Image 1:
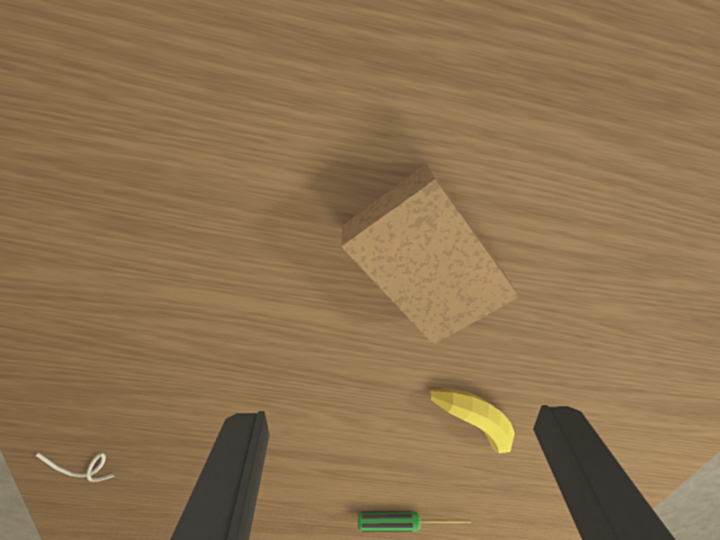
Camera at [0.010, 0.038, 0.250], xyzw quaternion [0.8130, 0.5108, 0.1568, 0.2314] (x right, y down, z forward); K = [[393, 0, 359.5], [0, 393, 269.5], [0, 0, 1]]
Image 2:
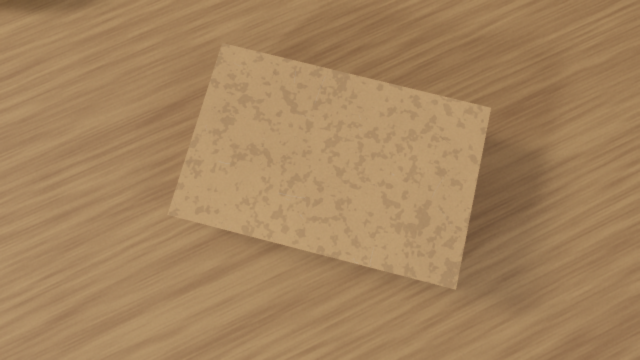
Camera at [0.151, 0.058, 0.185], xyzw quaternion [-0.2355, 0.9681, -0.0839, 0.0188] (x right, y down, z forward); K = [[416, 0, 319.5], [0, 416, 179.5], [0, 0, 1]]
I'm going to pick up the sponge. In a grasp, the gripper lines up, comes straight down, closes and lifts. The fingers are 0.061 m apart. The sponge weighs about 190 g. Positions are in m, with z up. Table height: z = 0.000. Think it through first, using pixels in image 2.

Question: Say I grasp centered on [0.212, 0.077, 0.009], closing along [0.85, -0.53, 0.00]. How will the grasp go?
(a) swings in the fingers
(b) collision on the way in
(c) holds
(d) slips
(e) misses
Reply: Open fingertips: [138, 164] and [204, 288]
Their height above the table: 0.009 m
Way in: clear.
Between the pads: nothing. They close 0.002 m to the side of it.
Answer: e
